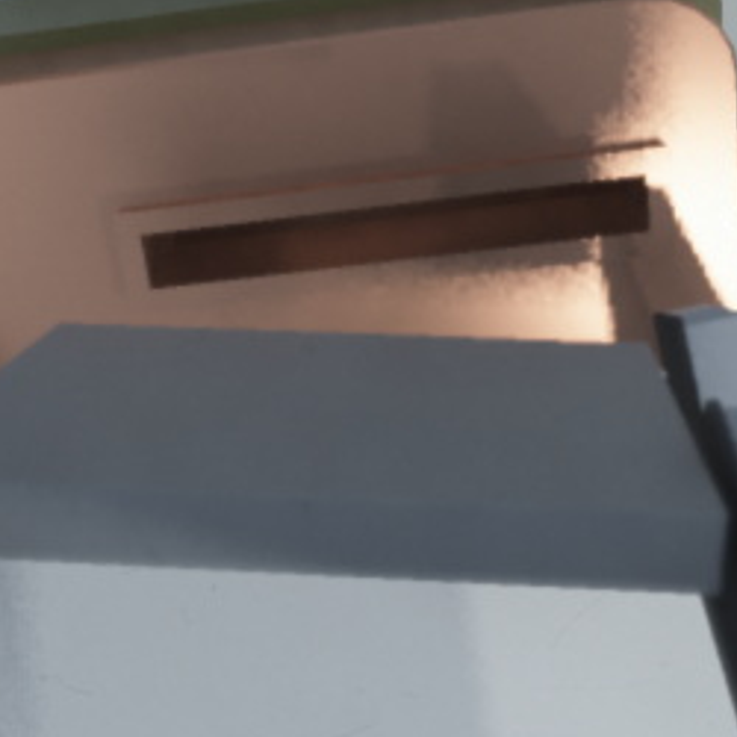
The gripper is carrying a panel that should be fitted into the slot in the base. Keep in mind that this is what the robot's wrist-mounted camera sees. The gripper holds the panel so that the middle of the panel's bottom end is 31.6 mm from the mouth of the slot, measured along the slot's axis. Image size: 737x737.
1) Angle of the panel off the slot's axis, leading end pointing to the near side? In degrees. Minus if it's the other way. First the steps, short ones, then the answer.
If it were straight, the panel would be seen about 21° from end-on
It's seen about 15° from end-on
Its rear end leans 21 - 15 = 6° to the near side, so its leading end points to the far side
Final answer: -6
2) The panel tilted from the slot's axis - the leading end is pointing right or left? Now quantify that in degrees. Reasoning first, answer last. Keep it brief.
Leading end at [347, 360]
50 mm back along its center line: [282, 528]
If it were straight, that would be at [318, 603]
The difference has a component of 41.8 px left
At about 14.03 px/mm, that's 41.8 / 14.03 = 3.0 mm
Its rear end leans asin(3.0 / 50) = 3° that way, so its leading end points right
Final answer: Right, 3°
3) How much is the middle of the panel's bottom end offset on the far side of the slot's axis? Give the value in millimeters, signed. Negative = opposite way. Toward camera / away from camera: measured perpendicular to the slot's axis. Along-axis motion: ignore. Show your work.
Leading end at [347, 360], slot at [392, 233]
Gap along the axis ≈ 31.6 mm
Pushed straight in, it lands at [358, 270]
Its miss has a component of 40.2 px to the far side
Scale that way ≈ 7.85 px/mm
Offset = 40.2 / 7.85 = 5.1 mm
Final answer: 5.1
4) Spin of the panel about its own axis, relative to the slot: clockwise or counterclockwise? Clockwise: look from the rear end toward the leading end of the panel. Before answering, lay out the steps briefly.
Across its leading end, its midline runs from [61, 349] to [645, 370]
Matched to the slot, that would run from [65, 388] to [645, 330]
So it's rolled about 8° clockwise
Final answer: Clockwise
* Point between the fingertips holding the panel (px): [296, 467]
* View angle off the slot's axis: 16°
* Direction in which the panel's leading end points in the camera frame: [0.10, -0.25, 0.96]
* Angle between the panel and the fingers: 25°
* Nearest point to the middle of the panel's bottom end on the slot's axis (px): [388, 316]
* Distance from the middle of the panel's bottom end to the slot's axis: 6.4 mm
